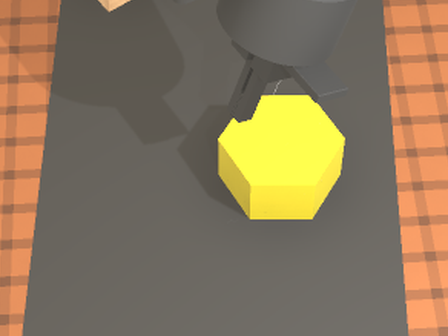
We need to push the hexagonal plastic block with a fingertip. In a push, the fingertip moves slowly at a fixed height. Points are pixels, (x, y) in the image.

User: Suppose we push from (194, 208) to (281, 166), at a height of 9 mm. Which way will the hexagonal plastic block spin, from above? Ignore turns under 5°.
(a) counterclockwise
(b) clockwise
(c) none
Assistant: c
